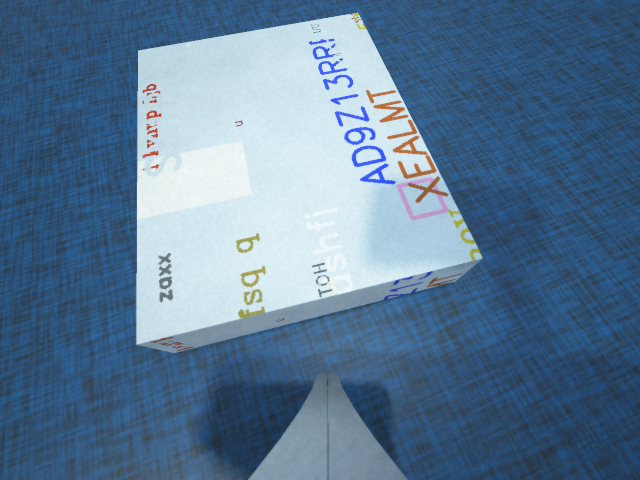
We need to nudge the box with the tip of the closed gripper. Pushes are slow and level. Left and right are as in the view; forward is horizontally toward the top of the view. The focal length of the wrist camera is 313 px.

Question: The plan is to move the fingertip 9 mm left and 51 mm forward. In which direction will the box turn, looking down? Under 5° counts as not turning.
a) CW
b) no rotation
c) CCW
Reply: b

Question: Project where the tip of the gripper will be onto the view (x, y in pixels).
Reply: (303, 233)
